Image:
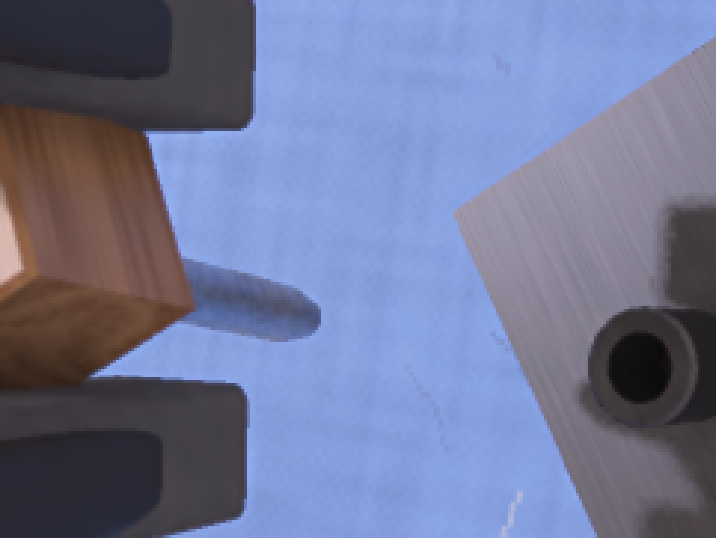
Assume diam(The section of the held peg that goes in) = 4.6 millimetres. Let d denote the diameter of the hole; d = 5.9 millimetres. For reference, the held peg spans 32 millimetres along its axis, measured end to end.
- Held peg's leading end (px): [306, 319]
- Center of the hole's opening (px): [639, 367]
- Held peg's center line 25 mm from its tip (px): [30, 254]
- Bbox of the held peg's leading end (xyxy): [291, 301, 321, 337]
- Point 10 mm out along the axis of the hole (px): [578, 369]
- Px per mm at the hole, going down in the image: 12.4
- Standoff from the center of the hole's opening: 10 mm
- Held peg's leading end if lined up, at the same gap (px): [576, 369]
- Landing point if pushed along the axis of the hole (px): [388, 321]
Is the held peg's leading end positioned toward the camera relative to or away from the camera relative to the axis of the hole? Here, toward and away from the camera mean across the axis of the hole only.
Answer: Away
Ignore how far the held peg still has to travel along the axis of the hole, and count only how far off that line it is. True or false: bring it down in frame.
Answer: True
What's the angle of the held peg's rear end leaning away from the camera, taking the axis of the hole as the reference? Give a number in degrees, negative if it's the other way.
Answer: 0
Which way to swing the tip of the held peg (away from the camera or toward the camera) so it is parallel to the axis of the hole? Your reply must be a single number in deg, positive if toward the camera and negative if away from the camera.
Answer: 0
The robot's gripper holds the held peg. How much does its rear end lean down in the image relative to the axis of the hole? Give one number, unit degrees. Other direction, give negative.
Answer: -8
